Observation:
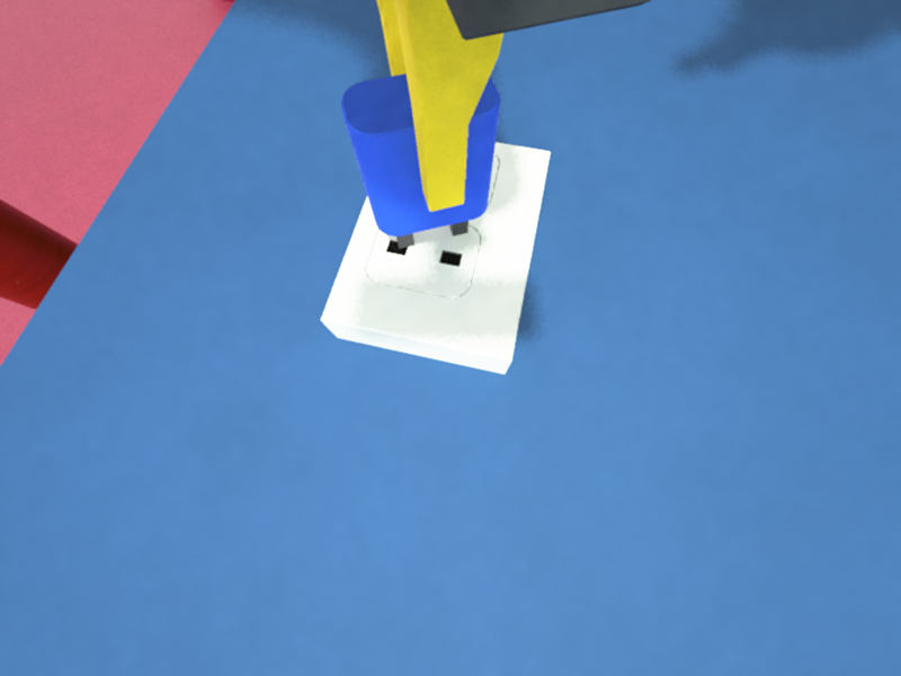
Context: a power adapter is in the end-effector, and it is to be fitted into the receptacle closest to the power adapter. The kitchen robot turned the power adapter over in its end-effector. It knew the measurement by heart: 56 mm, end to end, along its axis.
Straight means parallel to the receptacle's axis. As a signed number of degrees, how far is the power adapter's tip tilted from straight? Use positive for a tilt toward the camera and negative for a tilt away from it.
+3°
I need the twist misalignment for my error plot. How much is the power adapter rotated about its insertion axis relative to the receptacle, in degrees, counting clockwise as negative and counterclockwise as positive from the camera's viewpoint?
29°
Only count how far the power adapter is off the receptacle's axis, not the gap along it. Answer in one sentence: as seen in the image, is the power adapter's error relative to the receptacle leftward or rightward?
Its error is rightward.
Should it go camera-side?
Yes.
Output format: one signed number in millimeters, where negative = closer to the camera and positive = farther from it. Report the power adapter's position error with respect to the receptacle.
6.2
